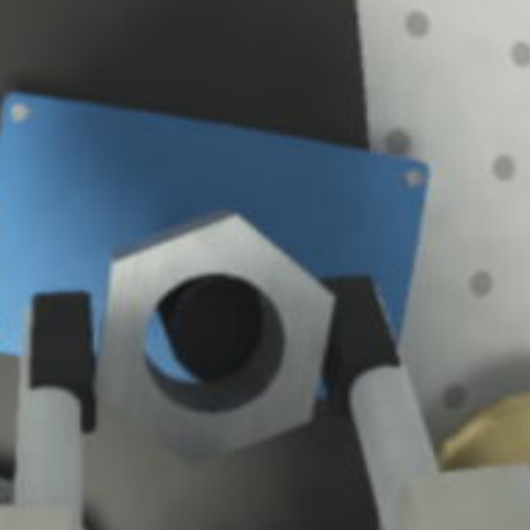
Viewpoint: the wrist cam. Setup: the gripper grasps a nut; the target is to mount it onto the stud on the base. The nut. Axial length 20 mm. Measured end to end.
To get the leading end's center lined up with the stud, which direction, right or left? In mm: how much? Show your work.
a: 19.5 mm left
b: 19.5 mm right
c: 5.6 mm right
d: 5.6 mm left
Leading end at [201, 322], stud at [227, 332]
Gap along the axis ≈ 4.3 mm
Pushed straight on, it lands at [199, 318]
Its miss has a component of 27.9 px left
Scale that way ≈ 5.0 px/mm
Offset = 27.9 / 5.0 = 5.6 mm
=> c

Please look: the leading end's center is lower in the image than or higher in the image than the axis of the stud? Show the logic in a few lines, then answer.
Leading end at [201, 322], stud at [227, 332]
Gap along the axis ≈ 4.3 mm
Pushed straight on, it lands at [199, 318]
Its miss has a component of 13.8 px up in the image
Scale that way ≈ 4.96 px/mm
Offset = 13.8 / 4.96 = 2.8 mm
=> higher

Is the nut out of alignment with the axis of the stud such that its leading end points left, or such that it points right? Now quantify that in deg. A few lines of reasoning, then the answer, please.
Leading end at [201, 322]
20 mm back along its center line: [214, 344]
If it were straight, that would be at [214, 344]
The difference has a component of 0.0 px left
At about 5.83 px/mm, that's 0.0 / 5.83 = 0.0 mm
Its tail end leans asin(0.0 / 20) = 0° that way
=> 0°

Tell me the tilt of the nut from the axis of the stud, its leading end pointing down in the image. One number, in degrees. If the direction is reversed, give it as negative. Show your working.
Leading end at [201, 322]
20 mm back along its center line: [214, 344]
If it were straight, that would be at [214, 344]
The difference has a component of 0.0 px down in the image
At about 5.76 px/mm, that's 0.0 / 5.76 = 0.0 mm
Its tail end leans asin(0.0 / 20) = 0° that way
=> 0
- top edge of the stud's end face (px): [228, 278]
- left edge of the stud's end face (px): [172, 332]
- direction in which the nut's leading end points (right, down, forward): [0.01, -0.12, 0.99]
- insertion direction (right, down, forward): [0.01, -0.12, 0.99]
